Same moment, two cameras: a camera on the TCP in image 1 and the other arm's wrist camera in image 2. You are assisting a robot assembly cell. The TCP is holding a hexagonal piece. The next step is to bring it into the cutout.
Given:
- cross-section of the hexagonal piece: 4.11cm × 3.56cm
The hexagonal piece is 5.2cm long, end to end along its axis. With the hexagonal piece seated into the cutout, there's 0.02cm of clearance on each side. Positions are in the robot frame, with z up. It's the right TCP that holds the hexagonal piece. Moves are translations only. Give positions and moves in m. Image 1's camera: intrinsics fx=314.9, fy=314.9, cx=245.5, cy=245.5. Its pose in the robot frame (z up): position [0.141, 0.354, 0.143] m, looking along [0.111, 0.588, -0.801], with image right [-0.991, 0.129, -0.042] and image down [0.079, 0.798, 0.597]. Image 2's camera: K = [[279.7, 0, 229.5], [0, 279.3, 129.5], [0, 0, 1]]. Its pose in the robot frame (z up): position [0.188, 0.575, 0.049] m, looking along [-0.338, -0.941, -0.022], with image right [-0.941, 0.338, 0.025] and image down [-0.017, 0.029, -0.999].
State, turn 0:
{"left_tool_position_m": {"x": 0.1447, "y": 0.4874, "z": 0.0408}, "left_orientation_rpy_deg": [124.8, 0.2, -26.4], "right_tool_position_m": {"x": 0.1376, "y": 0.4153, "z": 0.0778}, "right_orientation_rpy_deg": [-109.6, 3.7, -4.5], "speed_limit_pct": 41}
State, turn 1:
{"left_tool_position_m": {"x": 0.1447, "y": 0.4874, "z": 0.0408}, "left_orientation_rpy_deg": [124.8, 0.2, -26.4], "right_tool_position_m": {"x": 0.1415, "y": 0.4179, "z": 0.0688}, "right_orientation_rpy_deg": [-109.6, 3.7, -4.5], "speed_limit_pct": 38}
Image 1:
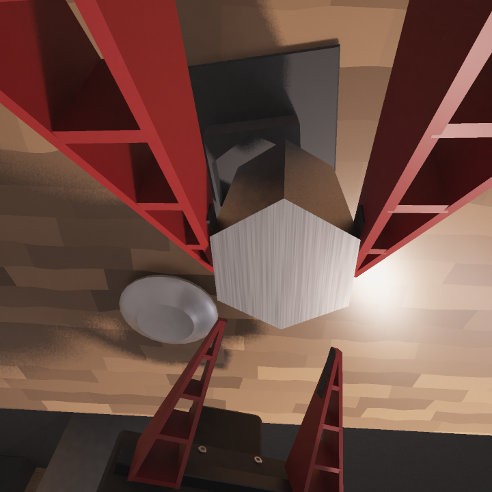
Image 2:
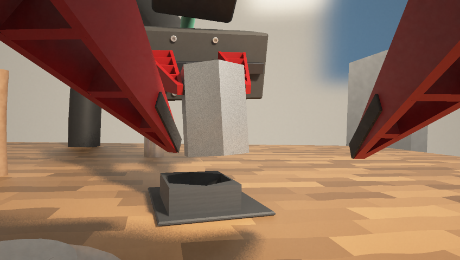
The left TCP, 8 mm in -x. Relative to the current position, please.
{"x": -0.0080, "y": 0.0000, "z": 0.0000}
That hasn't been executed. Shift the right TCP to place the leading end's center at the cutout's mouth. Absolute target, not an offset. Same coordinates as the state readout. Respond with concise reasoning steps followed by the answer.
Now at {"x": 0.1415, "y": 0.4179, "z": 0.0688}
Move by {"x": 0.0112, "y": 0.0006, "z": -0.0139}
x: 0.1415 + 0.0112 = 0.1527
y: 0.4179 + 0.0006 = 0.4185
z: 0.0688 - 0.0139 = 0.0549
=> {"x": 0.1527, "y": 0.4185, "z": 0.0549}
